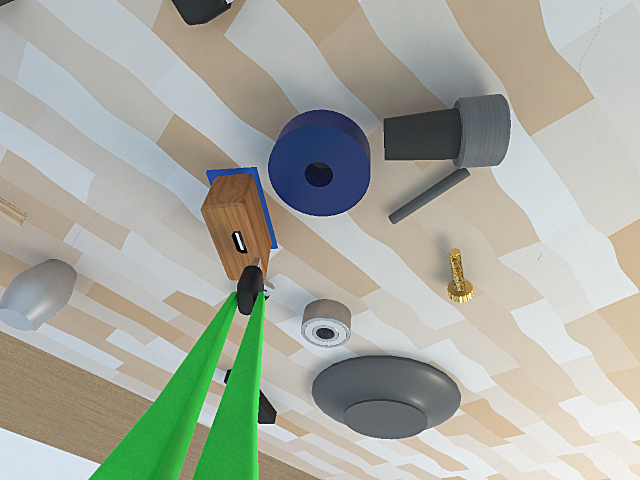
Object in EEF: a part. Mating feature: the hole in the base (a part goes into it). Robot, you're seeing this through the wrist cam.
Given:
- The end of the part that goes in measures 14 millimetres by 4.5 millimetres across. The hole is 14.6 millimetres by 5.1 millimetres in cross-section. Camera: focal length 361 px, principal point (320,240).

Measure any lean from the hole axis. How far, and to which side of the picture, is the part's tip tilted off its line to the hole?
5° to the right
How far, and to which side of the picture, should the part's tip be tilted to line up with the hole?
5° to the left
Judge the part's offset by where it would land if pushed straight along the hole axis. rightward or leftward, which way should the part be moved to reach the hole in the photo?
leftward
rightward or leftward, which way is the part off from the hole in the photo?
rightward
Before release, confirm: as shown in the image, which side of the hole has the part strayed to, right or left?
Right
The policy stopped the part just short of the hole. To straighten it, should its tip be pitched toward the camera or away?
Its tip should be pitched toward the camera.
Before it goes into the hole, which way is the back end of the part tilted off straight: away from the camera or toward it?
The back end is tilted 11° toward the camera.
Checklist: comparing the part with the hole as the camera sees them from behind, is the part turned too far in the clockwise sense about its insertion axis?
Yes
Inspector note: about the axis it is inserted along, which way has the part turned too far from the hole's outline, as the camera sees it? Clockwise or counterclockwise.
clockwise
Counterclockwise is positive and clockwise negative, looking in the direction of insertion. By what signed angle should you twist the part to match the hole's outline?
+6°
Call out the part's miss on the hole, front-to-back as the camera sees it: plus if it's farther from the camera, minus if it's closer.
+6.9 mm
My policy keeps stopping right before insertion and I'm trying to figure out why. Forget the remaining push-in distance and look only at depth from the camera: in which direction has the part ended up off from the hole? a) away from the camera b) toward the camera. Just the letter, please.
a
